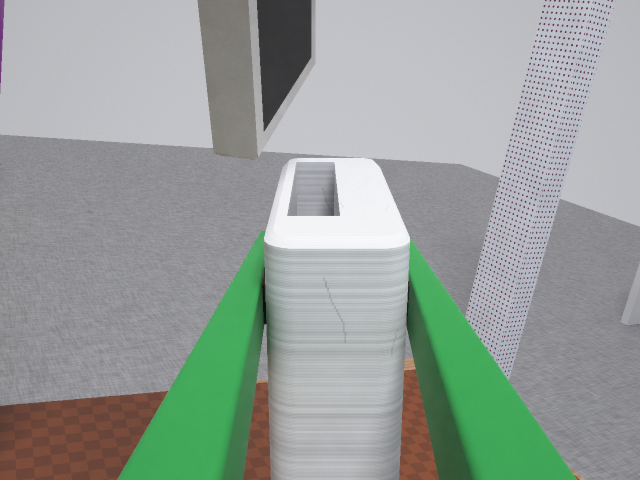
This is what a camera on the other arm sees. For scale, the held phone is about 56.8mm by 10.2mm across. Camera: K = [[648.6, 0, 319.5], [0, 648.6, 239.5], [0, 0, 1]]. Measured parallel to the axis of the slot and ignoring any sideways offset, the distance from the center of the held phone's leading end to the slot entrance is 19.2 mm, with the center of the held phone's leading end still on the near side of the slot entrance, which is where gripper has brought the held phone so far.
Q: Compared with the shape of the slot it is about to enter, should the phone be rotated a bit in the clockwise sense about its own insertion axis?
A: No
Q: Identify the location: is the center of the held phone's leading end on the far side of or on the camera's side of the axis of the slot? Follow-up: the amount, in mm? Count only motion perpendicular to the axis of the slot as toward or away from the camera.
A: far side, 5 mm
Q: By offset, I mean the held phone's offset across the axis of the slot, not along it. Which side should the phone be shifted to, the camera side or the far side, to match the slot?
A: The camera side, 5 mm.
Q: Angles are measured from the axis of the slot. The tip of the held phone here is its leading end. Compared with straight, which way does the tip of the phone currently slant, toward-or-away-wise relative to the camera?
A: Away from the camera
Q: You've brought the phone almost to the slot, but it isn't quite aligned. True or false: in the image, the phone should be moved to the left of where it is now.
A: False
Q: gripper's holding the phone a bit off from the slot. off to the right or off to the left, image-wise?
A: to the left
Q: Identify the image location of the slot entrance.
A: [314, 184]
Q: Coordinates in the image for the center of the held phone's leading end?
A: [271, 106]
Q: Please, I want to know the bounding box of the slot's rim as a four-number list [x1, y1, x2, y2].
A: [287, 162, 340, 216]
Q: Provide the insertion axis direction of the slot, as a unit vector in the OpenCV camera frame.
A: [0.00, 0.95, 0.31]
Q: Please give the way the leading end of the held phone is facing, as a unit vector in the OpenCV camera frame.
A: [0.00, 0.80, 0.59]
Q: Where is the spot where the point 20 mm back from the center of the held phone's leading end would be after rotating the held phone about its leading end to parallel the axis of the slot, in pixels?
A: [269, 24]
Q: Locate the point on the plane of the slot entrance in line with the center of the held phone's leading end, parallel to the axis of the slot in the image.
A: [273, 180]
